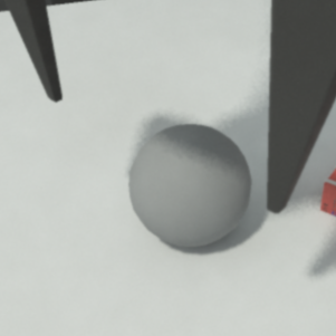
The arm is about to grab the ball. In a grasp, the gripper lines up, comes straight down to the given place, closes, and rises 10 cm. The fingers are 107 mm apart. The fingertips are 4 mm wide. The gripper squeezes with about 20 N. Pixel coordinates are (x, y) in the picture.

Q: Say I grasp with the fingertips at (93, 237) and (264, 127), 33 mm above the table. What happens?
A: It's held firmly, and lifts cleanly.
